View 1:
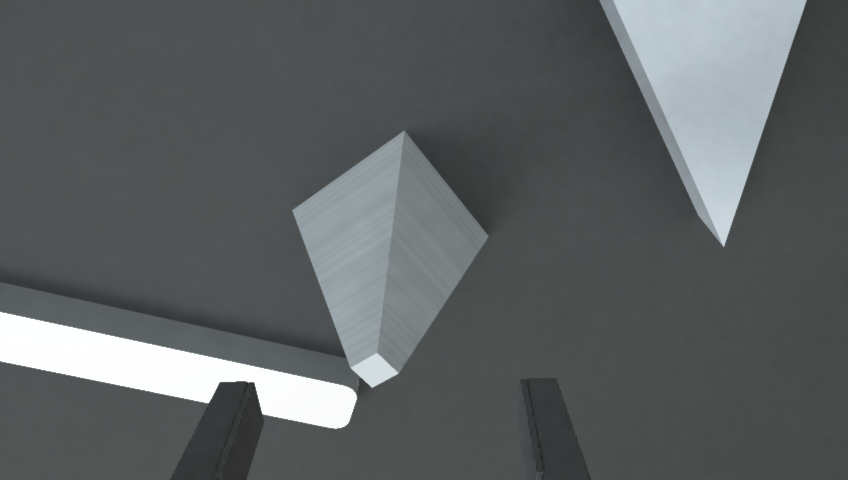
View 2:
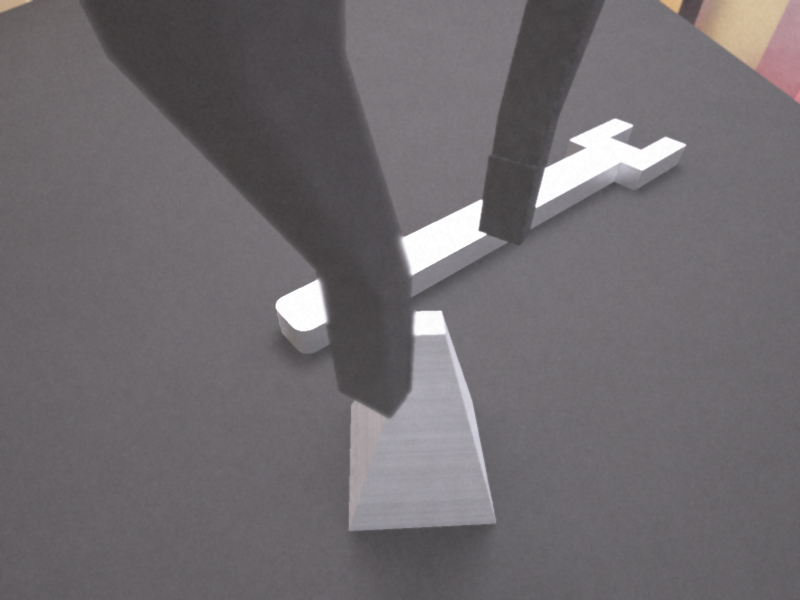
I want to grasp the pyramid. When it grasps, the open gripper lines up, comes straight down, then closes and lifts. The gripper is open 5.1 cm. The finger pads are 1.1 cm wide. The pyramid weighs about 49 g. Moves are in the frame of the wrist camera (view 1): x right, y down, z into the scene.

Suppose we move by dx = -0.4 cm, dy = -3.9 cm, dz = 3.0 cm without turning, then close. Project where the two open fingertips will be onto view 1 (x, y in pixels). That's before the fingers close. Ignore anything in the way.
(275, 210) and (480, 206)

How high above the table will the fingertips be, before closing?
3.6 cm

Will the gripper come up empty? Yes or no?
Yes

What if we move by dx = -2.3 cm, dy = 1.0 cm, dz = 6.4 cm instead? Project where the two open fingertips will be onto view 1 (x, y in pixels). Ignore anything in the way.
(245, 375) and (410, 373)
